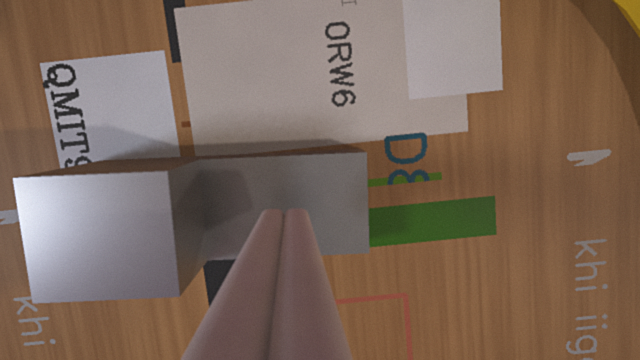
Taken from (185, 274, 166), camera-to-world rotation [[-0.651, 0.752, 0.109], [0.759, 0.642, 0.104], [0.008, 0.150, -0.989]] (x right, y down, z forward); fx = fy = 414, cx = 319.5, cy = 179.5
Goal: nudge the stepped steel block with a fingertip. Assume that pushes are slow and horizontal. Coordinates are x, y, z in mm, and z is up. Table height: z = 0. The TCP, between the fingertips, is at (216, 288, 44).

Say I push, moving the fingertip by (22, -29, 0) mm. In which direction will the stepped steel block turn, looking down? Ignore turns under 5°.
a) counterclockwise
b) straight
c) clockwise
b
